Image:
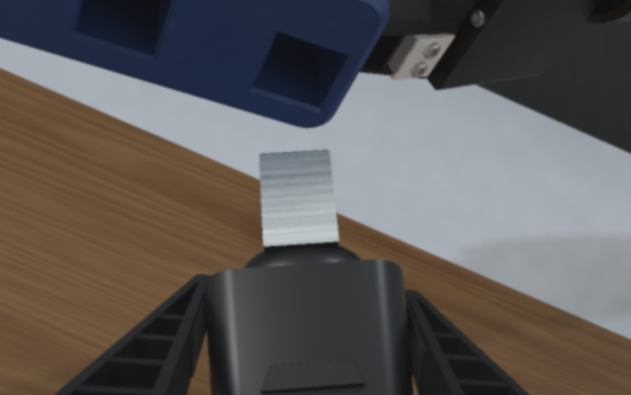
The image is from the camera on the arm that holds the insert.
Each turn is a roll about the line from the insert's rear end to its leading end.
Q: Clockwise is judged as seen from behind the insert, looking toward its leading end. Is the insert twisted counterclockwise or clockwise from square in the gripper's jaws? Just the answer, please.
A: counterclockwise

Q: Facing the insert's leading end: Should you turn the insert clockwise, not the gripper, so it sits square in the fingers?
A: no

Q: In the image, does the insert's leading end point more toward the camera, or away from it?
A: away
